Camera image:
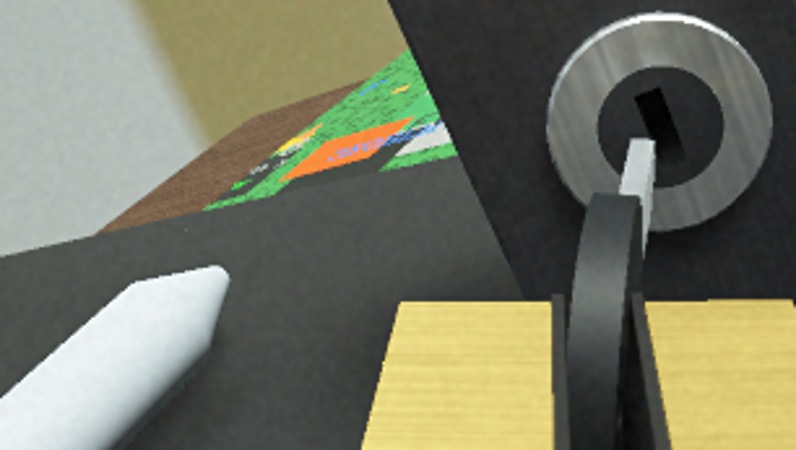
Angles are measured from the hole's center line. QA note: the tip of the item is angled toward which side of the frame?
Right
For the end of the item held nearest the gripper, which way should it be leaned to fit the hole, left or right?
right
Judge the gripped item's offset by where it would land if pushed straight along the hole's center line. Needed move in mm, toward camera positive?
2.1 mm
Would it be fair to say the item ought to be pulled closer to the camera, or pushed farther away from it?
pulled
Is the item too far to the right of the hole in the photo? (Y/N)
N
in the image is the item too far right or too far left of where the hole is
too far left
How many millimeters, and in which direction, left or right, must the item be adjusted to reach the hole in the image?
3.2 mm, right
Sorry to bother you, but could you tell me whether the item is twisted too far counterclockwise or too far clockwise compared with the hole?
Clockwise
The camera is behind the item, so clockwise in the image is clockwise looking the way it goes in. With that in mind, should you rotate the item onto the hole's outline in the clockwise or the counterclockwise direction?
Rotate it in the counterclockwise direction.
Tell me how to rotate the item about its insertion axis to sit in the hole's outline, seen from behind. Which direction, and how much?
Counterclockwise, 22 degrees
